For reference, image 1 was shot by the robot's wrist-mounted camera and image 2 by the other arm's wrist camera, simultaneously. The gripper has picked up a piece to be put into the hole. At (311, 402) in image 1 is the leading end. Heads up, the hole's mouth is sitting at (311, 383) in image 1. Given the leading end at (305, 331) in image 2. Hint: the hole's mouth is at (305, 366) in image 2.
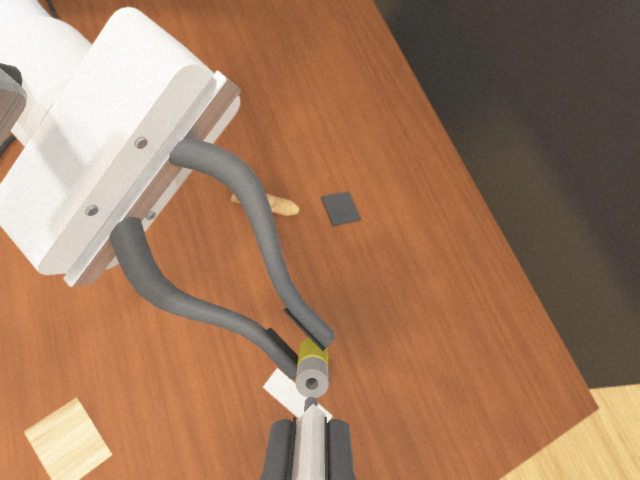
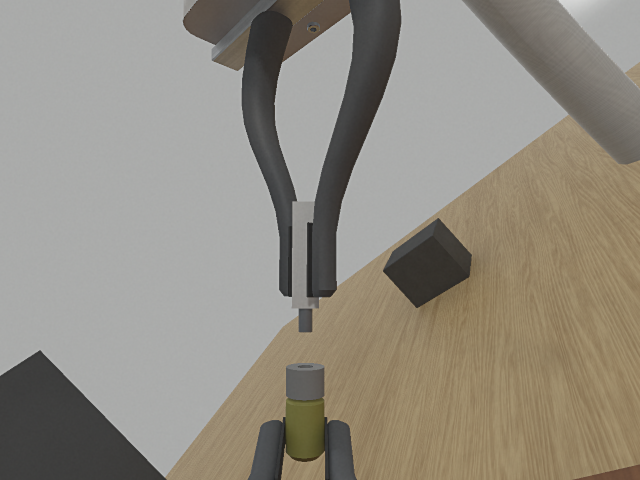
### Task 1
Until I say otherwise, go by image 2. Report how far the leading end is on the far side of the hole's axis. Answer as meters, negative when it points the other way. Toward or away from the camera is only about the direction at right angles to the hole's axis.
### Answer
0.0000
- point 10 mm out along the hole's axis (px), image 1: (311, 403)
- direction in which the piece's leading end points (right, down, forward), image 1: [0.01, -0.23, 0.97]
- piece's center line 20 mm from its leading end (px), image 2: (305, 262)
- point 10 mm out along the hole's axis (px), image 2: (305, 330)
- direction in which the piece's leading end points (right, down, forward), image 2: [0.00, 0.99, -0.12]
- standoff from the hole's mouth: 0.0097 m
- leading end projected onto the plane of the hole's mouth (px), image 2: (305, 366)
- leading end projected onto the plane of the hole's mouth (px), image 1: (311, 383)
